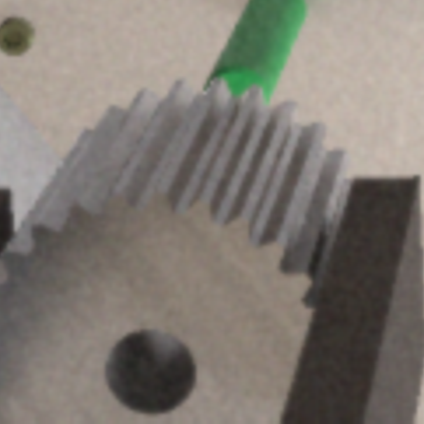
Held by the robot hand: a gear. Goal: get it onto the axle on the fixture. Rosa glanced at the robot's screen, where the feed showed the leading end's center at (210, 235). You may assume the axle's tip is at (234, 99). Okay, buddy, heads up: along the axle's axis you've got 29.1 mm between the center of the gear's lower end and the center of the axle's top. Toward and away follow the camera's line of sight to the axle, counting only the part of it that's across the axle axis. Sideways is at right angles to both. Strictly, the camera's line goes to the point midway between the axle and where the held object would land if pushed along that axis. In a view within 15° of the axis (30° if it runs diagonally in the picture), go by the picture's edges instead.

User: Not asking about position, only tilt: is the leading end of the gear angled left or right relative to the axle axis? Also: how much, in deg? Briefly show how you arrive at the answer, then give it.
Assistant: Leading end at (210, 235)
20 mm back along its center line: (158, 354)
If it were straight, that would be at (158, 354)
The difference has a component of 0.0 px left
At about 12.89 px/mm, that's 0.0 / 12.89 = 0.0 mm
Its tail end leans asin(0.0 / 20) = 0° that way
Final answer: 0°
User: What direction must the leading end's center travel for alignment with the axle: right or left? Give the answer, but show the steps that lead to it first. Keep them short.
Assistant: Leading end at (210, 235), axle at (234, 99)
Gap along the axis ≈ 29.1 mm
Pushed straight on, it lands at (267, 103)
Its miss has a component of 32.1 px right
Scale that way ≈ 9.83 px/mm
Offset = 32.1 / 9.83 = 3.3 mm
Final answer: left
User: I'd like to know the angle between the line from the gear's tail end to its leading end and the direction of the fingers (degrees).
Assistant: 0
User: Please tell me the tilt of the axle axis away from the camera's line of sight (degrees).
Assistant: 25
